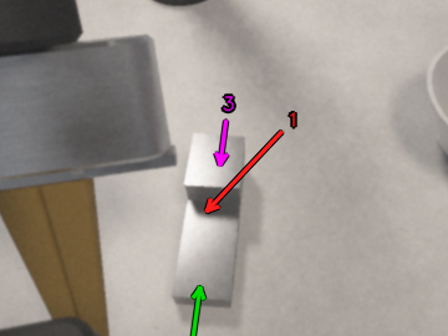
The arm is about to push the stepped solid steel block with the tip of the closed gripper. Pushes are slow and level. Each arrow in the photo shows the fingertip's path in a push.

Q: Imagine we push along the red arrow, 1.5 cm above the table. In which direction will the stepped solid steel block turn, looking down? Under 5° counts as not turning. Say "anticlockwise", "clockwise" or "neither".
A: anticlockwise
